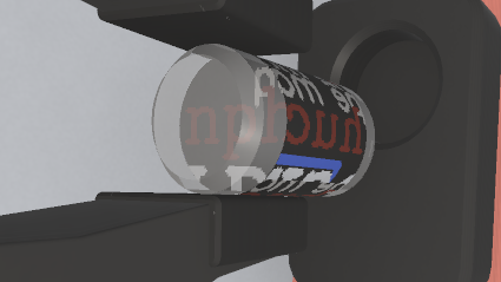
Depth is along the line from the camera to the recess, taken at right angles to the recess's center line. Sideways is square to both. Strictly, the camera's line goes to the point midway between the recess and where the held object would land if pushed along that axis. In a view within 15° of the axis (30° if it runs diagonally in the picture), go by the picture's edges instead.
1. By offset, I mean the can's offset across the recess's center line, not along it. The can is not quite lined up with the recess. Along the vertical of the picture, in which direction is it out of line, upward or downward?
Downward
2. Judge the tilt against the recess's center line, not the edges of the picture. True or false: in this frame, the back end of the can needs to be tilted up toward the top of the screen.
True
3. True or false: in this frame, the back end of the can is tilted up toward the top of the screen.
False
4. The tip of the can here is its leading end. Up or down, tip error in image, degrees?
Up 2°
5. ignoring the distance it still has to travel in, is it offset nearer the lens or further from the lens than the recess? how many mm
further from the lens, 3 mm
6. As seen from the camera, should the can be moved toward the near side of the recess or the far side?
near
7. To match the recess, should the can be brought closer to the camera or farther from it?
Closer
